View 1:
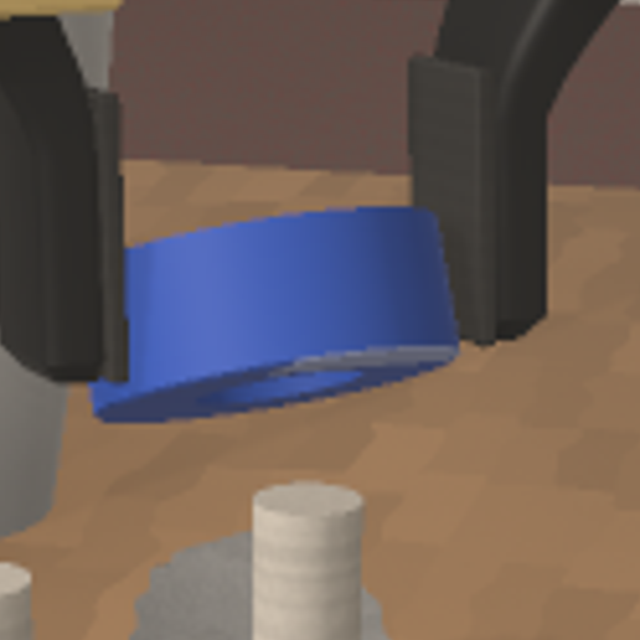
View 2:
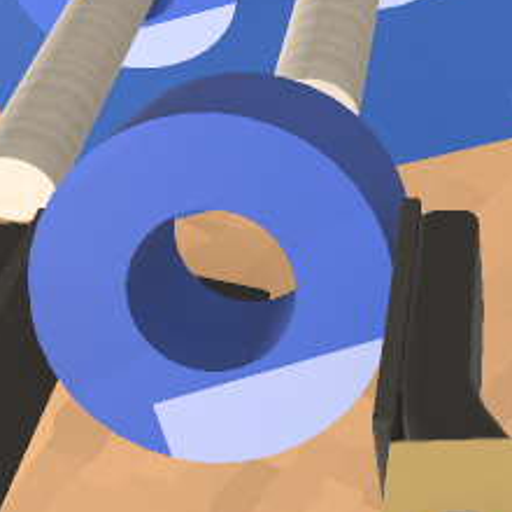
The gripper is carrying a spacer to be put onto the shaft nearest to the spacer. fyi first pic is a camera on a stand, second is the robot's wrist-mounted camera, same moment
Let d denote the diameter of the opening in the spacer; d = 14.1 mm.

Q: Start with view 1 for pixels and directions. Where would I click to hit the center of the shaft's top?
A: (307, 499)

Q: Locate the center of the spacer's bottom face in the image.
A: (278, 388)

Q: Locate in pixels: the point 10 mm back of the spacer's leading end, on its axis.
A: (257, 267)

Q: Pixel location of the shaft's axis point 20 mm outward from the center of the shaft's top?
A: (310, 266)

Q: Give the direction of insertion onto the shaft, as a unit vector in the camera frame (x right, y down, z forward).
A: [-0.02, 0.94, 0.34]

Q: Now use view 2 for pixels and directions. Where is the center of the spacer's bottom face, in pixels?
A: (249, 229)

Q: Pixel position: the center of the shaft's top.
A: (311, 114)

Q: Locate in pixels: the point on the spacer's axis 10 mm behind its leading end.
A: (216, 282)

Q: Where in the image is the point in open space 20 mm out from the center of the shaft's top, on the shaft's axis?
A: (272, 280)

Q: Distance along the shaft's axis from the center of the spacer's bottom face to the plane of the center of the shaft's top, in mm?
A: 11.1 mm

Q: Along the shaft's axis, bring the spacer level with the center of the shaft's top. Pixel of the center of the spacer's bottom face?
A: (273, 143)

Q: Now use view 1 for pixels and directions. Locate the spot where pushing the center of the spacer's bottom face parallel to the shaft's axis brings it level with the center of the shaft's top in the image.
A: (277, 518)

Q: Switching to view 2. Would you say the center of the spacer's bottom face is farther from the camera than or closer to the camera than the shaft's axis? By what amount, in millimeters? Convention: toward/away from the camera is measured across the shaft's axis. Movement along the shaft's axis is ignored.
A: 5.0 mm farther

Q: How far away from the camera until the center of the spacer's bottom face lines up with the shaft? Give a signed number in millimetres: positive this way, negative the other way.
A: -5.0

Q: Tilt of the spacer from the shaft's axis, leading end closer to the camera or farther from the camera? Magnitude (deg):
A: 23° farther

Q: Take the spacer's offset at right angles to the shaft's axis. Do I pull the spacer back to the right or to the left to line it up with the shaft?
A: right

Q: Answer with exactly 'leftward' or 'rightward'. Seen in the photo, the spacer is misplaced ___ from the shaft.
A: leftward

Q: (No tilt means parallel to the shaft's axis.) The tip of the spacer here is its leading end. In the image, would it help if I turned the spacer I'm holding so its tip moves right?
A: No

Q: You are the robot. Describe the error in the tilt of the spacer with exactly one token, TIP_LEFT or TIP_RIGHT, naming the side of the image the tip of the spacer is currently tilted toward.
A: TIP_RIGHT

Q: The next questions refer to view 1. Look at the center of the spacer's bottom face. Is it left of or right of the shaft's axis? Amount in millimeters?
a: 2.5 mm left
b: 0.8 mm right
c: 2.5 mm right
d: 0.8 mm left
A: a
